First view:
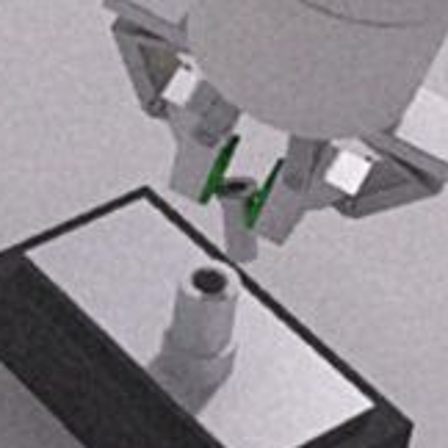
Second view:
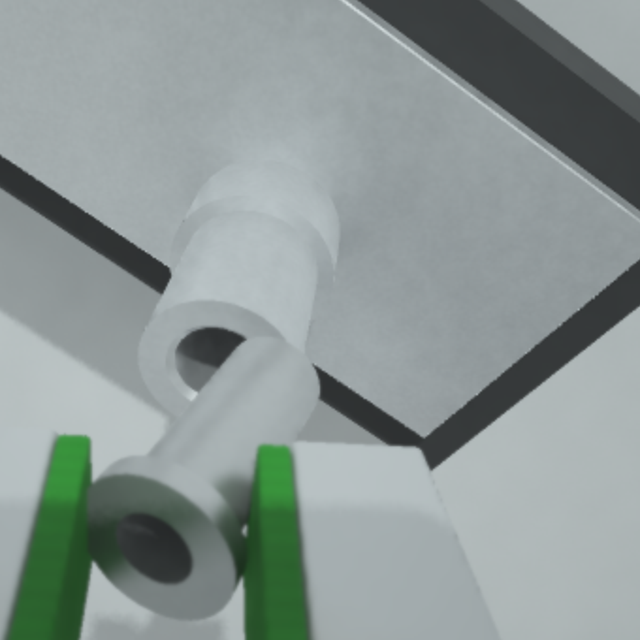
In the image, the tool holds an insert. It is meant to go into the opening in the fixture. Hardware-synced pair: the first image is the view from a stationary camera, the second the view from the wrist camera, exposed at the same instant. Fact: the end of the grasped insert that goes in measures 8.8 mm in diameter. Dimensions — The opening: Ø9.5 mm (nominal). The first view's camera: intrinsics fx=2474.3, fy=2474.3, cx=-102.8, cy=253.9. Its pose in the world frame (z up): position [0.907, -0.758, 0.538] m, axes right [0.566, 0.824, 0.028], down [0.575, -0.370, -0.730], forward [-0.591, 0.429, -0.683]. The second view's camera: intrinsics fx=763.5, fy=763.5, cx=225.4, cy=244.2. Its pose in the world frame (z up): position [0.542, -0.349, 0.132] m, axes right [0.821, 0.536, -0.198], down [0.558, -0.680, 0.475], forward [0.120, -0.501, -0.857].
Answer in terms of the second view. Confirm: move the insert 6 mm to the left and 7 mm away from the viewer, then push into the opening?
No. Swing the insert's rear end 14 degrees to the right and 2 degrees away from the viewer, pivoting on its tip. Then make that move, and push it straight in.
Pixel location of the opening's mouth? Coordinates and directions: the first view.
(209, 280)
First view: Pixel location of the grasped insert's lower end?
(242, 254)
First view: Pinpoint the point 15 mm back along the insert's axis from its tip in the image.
(238, 208)
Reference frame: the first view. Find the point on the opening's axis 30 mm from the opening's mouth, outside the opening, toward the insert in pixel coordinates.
(222, 199)
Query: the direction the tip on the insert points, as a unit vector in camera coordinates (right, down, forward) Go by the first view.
[0.15, 0.83, 0.54]
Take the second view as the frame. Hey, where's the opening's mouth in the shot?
(216, 369)
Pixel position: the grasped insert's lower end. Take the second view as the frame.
(273, 379)
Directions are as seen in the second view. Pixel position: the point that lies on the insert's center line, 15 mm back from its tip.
(200, 483)
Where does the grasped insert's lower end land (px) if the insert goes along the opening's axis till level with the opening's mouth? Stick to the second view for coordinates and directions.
(284, 332)
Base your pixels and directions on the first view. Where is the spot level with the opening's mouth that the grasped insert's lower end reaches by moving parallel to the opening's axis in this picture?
(239, 274)
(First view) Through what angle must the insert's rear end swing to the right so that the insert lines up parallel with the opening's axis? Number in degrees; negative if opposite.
12
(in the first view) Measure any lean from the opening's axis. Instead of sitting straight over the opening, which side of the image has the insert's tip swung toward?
Right
